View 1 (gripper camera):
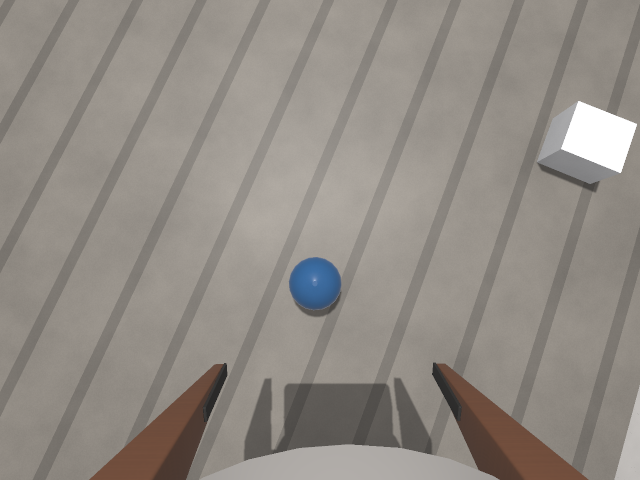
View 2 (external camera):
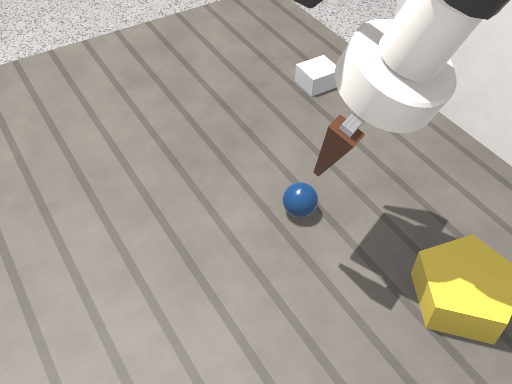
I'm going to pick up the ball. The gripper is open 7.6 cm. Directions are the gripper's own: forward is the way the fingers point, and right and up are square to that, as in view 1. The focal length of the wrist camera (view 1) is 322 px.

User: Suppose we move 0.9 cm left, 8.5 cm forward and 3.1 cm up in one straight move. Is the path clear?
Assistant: Yes

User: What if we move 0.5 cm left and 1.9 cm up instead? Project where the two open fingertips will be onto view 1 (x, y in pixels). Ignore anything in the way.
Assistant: [210, 320] and [423, 320]

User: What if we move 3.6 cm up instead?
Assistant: [220, 275] and [440, 275]
